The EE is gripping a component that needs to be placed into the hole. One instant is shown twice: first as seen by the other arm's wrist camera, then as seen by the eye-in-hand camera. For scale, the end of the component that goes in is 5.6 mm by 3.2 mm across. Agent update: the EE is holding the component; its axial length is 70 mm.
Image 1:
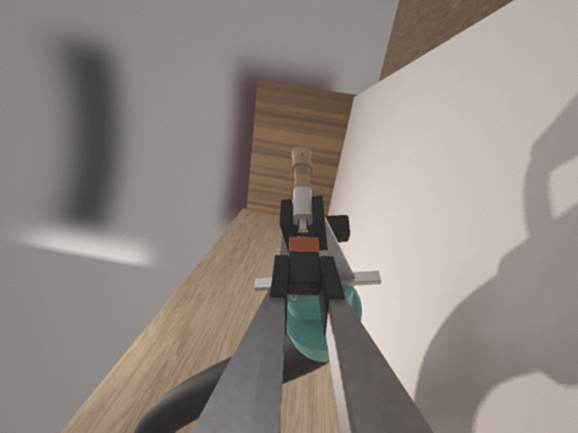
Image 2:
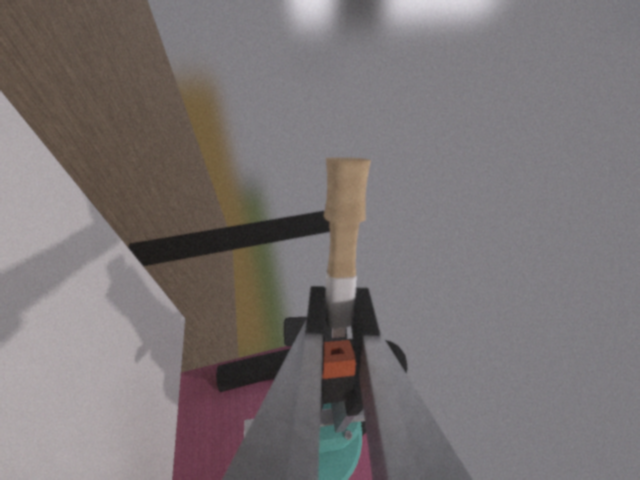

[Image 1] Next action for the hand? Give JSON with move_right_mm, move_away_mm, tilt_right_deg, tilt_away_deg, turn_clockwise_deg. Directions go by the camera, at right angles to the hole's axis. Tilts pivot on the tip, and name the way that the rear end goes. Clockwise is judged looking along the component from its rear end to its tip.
{"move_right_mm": 0.0, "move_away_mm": -0.1, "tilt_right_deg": 0, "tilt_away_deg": 0, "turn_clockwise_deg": 0}

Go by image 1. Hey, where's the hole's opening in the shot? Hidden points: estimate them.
(303, 244)

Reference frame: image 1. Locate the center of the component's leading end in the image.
(303, 230)

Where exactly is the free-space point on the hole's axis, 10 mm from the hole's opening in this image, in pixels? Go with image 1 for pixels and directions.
(302, 228)

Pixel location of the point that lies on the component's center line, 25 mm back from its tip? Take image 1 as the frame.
(302, 197)

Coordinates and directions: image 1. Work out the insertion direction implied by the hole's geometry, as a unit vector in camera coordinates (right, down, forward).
[-0.02, 0.74, -0.68]

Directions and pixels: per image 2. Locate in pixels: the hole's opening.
(336, 351)

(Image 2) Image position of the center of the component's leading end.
(337, 334)

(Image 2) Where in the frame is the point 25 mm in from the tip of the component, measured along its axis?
(340, 282)

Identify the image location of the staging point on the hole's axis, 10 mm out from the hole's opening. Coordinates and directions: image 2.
(337, 332)

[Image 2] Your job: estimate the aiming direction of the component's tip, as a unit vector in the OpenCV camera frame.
[-0.02, 0.93, 0.37]

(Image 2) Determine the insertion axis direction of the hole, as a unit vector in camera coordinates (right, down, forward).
[-0.02, 0.93, 0.37]

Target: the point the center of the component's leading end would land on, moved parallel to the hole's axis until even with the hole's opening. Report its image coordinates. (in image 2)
(336, 351)

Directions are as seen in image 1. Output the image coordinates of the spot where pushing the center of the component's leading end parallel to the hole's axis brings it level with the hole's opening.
(303, 244)
